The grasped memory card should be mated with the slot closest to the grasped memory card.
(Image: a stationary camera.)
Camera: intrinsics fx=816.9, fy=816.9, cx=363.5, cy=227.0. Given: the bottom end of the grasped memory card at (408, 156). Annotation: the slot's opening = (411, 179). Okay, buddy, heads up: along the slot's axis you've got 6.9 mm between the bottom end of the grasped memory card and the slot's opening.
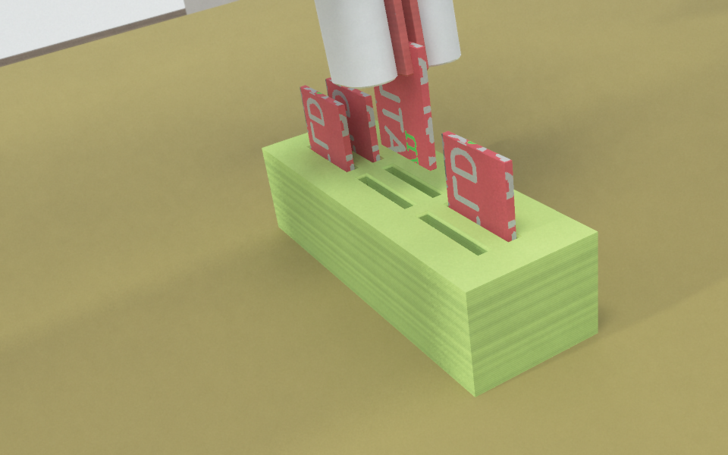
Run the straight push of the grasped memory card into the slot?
Yes. It's lined up and straight, so guide it straight in.
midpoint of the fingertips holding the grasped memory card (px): (396, 69)
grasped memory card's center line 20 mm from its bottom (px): (399, 84)
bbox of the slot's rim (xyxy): [384, 164, 442, 196]
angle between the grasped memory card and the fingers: 7 degrees
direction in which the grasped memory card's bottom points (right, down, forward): [0.13, 0.87, 0.48]
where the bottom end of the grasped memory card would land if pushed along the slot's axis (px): (410, 179)
